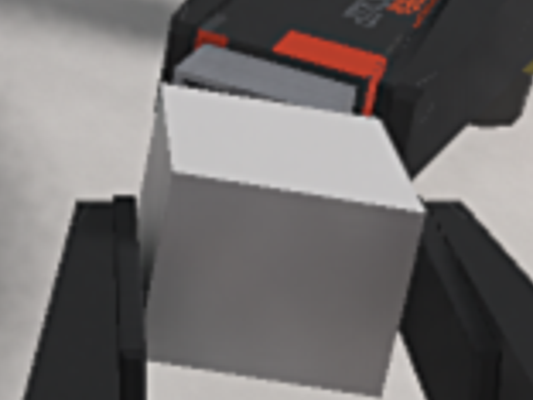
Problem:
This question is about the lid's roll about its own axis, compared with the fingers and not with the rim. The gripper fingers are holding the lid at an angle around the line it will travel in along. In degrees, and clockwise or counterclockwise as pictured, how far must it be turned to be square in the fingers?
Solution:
9.6 degrees, counterclockwise
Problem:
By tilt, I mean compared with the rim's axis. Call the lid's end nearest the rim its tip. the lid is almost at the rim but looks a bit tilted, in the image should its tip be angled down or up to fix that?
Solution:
its tip should be angled down.
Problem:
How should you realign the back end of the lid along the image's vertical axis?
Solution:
Tilt it up
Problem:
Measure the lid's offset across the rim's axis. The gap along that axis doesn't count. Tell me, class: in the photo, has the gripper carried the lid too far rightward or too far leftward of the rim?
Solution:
It has carried it too far rightward.
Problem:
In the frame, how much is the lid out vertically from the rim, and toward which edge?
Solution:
1 mm, toward the top edge
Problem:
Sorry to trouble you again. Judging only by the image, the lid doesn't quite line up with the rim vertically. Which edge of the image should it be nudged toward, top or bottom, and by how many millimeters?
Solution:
Bottom, 1 mm
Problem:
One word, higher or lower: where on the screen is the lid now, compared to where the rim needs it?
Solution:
higher
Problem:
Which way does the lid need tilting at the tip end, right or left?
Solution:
Right
